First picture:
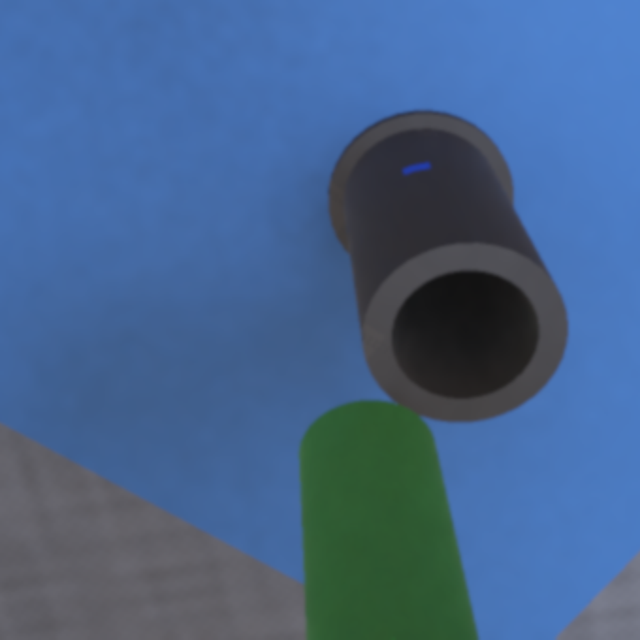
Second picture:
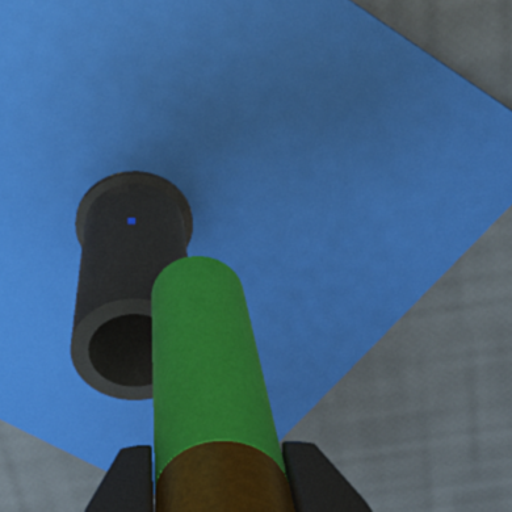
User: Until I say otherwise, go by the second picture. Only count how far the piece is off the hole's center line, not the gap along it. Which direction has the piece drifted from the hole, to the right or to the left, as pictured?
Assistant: It has drifted to the right.

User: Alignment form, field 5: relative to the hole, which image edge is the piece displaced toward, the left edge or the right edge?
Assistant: Right edge

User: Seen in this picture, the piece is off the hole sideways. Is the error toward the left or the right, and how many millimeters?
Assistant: Toward the right, 11 mm

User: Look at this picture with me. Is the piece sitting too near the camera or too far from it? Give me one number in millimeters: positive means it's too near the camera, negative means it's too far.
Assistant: +12 mm

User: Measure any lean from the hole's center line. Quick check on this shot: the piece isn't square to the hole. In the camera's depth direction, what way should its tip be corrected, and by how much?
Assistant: Toward the camera, 5.6°
